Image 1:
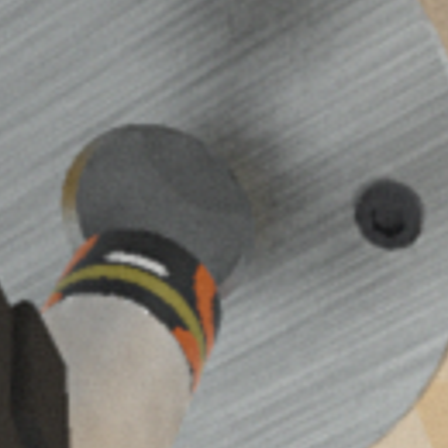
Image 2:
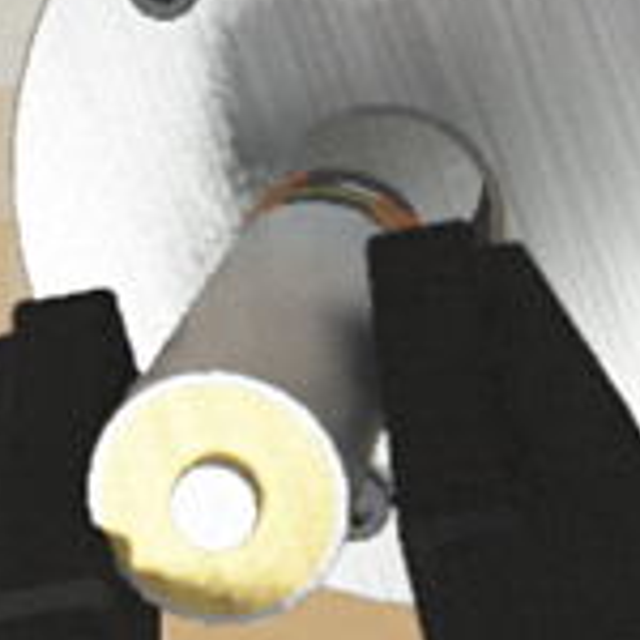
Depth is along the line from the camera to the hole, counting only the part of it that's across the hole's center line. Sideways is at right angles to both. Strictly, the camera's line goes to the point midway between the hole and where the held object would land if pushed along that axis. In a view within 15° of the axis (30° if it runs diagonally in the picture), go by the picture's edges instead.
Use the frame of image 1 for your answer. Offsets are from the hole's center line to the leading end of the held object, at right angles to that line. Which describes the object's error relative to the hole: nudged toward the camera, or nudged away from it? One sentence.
It's nudged away from the camera.
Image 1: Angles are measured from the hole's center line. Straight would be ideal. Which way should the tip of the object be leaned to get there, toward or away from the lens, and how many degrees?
Away from the lens, 3°
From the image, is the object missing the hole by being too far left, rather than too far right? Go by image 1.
No
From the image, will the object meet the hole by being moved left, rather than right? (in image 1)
Yes
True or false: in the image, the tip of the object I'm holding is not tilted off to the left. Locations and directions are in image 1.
False
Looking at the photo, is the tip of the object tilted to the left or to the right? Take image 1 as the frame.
To the left.
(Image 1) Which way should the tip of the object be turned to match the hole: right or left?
Right
